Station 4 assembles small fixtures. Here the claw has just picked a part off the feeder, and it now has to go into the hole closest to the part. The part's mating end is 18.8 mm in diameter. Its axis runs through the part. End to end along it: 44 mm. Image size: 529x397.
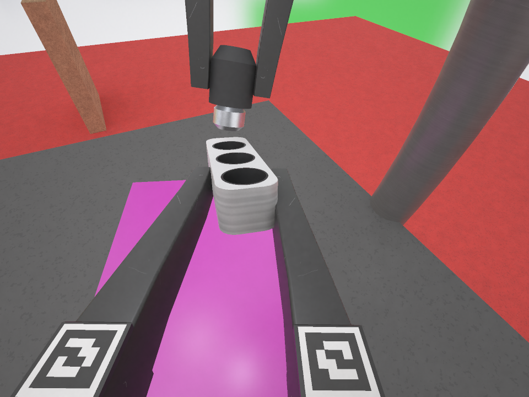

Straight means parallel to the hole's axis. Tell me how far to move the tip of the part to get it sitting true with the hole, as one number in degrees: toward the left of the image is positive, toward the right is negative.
-9.0°
